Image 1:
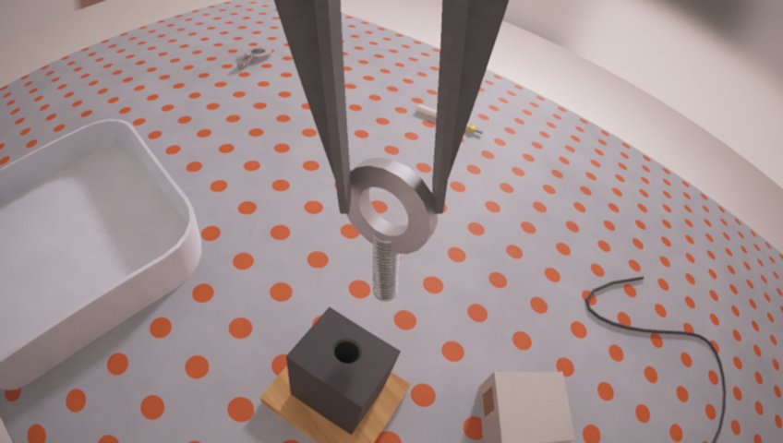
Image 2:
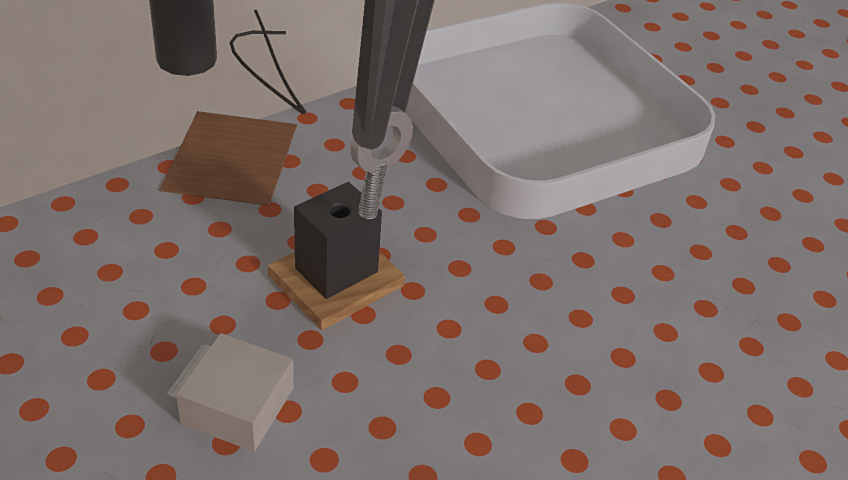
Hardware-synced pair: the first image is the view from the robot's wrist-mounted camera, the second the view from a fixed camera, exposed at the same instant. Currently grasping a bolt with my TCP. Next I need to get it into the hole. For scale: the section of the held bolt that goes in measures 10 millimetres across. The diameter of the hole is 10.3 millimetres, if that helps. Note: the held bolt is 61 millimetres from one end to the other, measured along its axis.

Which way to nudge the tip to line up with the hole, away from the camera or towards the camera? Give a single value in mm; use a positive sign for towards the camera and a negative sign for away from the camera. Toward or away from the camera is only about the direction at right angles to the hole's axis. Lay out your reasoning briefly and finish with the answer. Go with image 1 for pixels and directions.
Image 1: tip at [385, 292], hole at [346, 351]
Image 2: tip at [367, 213], hole at [339, 210]
Let g be the gap along the axis, d the offset away from image 1's camera, and s the offset to the right in image 1
s ≈ 9.0 mm
In image 1 it looks 26.3 mm out along the axis: 0.44 g + 0.9 d - 0.06 s = 26.3
In image 2 it looks -1.3 mm out along the axis: 0.75 g - 0.36 d - 0.56 s = -1.3
Solving: g = 15.6 mm, d = 22.2 mm
So: 22.2
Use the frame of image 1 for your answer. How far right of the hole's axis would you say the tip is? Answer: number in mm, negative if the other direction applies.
9.0
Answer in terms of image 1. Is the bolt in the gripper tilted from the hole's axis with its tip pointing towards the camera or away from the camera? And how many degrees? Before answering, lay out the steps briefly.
Tip at [385, 292]
50 mm back along its center line: [388, 193]
If it were straight, that would be at [411, 203]
The difference has a component of 4.6 px away from the camera
At about 2.08 px/mm, that's 4.6 / 2.08 = 2.2 mm
Its back end leans asin(2.2 / 50) = 3° that way, so its tip points towards the camera
So: Towards, 3 deg
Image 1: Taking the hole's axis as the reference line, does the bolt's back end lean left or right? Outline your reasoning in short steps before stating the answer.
Tip at [385, 292]
50 mm back along its center line: [388, 193]
If it were straight, that would be at [411, 203]
The difference has a component of 24.7 px left
At about 3.17 px/mm, that's 24.7 / 3.17 = 7.8 mm
Its back end leans asin(7.8 / 50) = 9° that way, so its tip points right
So: Left
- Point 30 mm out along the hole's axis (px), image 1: [354, 314]
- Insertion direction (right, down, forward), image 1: [-0.18, 0.69, 0.70]
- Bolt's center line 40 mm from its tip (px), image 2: [380, 147]
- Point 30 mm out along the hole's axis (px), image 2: [341, 166]
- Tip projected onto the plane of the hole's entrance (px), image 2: [366, 236]
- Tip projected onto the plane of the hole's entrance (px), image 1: [379, 312]
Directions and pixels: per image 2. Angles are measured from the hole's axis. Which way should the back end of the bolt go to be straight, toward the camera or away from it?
Toward the camera, by 6°.
